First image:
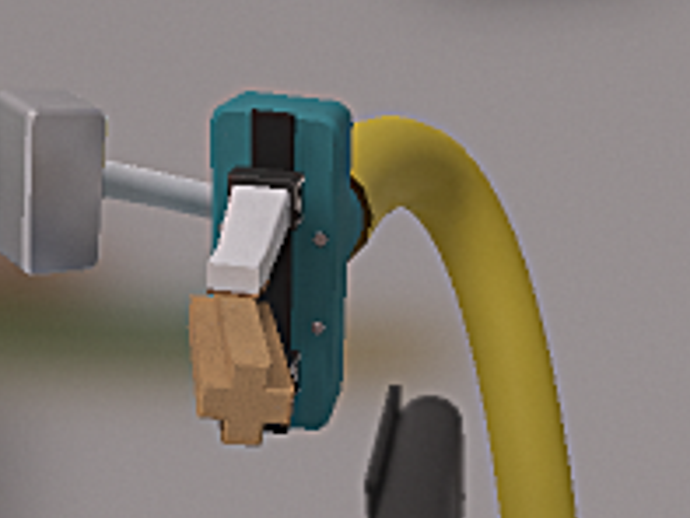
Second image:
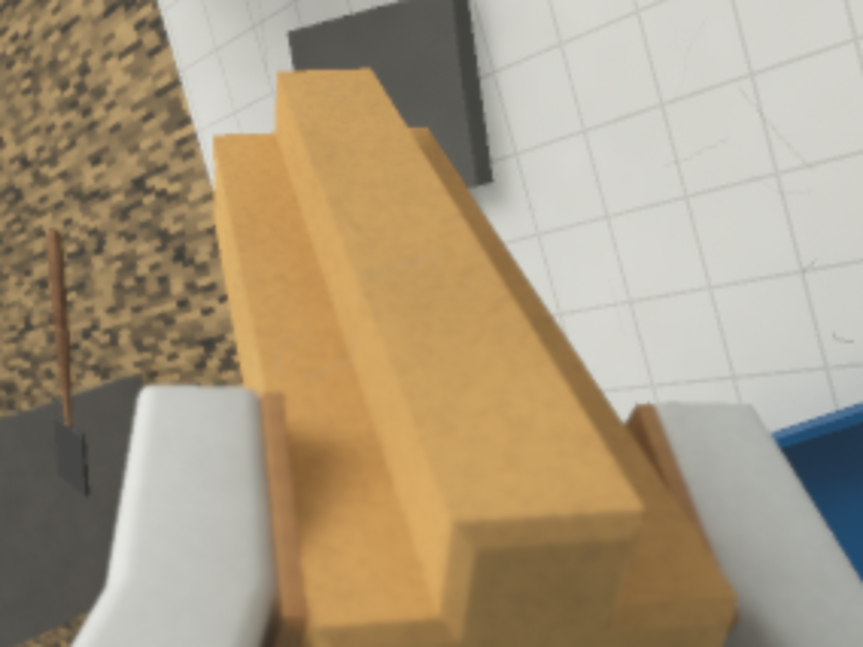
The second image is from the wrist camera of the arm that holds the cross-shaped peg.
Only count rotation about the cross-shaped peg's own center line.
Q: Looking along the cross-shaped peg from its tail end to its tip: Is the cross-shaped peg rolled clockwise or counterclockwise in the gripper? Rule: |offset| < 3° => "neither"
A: Counterclockwise
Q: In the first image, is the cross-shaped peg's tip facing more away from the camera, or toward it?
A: Toward
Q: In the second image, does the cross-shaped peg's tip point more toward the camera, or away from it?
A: Away
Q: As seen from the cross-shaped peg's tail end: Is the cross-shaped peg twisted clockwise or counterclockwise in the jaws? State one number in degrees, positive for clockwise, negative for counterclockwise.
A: -5.8
